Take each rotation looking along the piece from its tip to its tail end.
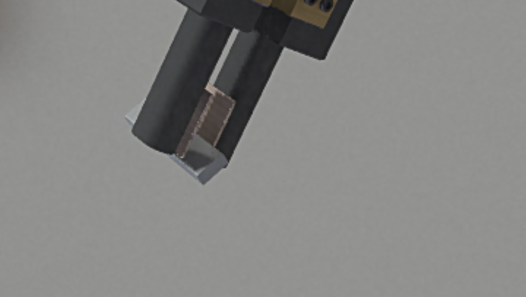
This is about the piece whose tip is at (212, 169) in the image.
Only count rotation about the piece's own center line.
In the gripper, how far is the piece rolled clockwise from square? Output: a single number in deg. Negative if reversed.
31
